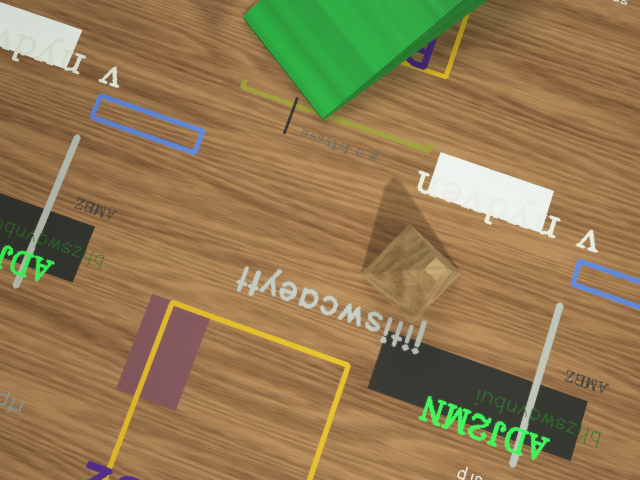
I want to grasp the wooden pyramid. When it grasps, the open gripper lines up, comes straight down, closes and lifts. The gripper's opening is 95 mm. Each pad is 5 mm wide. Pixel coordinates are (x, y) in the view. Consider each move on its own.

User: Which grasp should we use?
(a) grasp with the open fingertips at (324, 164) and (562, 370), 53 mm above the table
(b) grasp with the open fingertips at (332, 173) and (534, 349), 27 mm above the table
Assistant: (b)

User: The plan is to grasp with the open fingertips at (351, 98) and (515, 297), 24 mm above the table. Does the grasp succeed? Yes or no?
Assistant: No

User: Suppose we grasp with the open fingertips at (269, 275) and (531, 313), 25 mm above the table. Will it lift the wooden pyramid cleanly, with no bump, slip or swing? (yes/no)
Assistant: no

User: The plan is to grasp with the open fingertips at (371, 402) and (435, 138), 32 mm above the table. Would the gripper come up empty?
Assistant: Yes

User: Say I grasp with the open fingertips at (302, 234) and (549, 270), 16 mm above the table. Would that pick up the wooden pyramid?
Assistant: No.
